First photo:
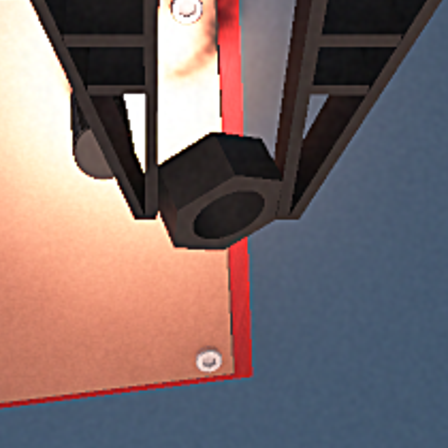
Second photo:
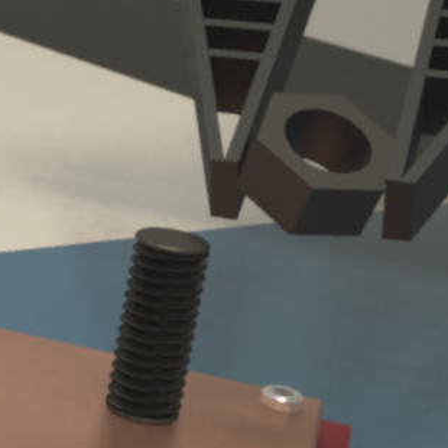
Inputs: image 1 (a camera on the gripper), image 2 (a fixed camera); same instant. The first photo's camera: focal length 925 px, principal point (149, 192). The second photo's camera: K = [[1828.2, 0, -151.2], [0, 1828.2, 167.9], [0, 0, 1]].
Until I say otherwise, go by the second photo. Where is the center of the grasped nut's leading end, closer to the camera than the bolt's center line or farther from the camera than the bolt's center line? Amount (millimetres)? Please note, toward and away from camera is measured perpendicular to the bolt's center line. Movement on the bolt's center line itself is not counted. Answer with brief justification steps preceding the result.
The second photo: leading end at (303, 188), bolt at (173, 238)
The first photo: leading end at (206, 170), bolt at (104, 152)
Let g be the gap along the axis, d the offset away from the second photo's camera, and s the offset to the right in the second photo
s ≈ 14.5 mm
In the second photo it looks 8.9 mm out along the axis: 0.97 g + 0.26 d - 0.01 s = 8.9
In the first photo it looks 4.5 mm out along the axis: 0.4 g - 0.92 d - 0.03 s = 4.5
Solving: g = 9.6 mm, d = -1.2 mm
Answer: 1.2 mm closer
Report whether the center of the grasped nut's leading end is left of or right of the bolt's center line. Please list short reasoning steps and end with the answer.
Leading end at (303, 188), bolt at (173, 238)
Gap along the axis ≈ 9.6 mm
Pushed straight on, it lands at (288, 262)
Its miss has a component of 117.8 px right
Scale that way ≈ 8.12 px/mm
Offset = 117.8 / 8.12 = 14.5 mm
Answer: Right
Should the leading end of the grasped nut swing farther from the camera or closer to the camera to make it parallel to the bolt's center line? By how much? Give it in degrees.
29 degrees closer
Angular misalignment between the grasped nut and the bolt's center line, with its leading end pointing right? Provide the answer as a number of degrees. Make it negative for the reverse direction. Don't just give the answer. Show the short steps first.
Leading end at (303, 188)
10 mm back along its center line: (332, 131)
If it were straight, that would be at (319, 110)
The difference has a component of 16.1 px right
At about 8.52 px/mm, that's 16.1 / 8.52 = 1.9 mm
Its back end leans asin(1.9 / 10) = 11° that way, so its leading end points left
Answer: -11
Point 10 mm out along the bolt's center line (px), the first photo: (107, 180)
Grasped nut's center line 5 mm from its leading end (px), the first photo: (219, 196)
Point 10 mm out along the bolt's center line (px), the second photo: (187, 162)
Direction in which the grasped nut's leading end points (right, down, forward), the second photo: [-0.18, 0.69, 0.70]
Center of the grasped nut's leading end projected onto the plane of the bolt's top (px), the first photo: (197, 144)
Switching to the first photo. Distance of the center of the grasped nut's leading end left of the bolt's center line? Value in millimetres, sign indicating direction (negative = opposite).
-14.3
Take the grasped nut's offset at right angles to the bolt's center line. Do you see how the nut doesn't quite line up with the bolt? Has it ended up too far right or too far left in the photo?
It's ended up too far right.
